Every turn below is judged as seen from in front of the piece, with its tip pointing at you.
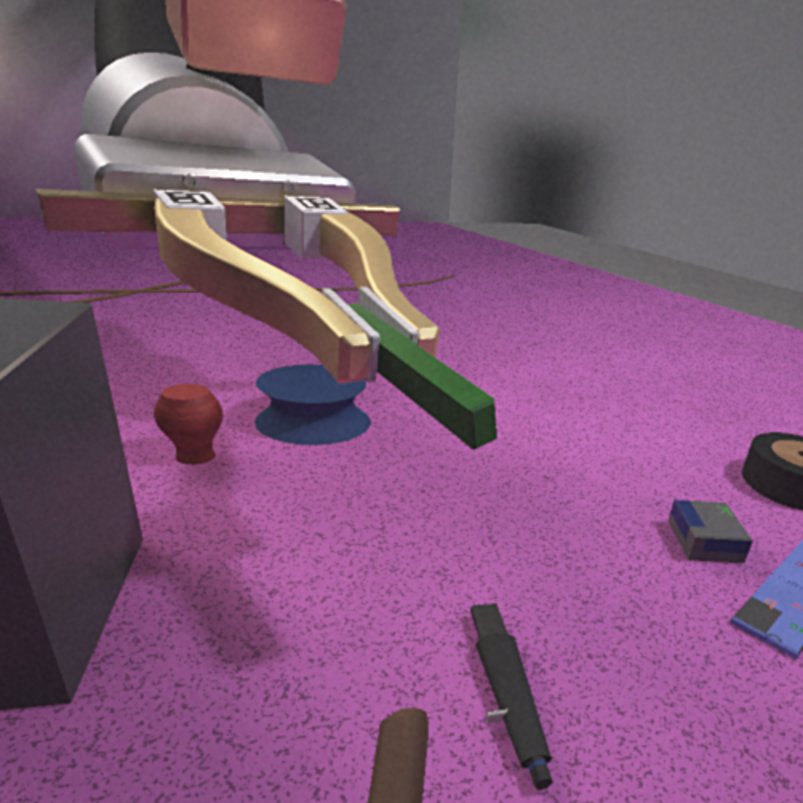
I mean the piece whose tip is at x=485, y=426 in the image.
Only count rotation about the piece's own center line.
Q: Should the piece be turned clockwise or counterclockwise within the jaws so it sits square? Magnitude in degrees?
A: 14° clockwise
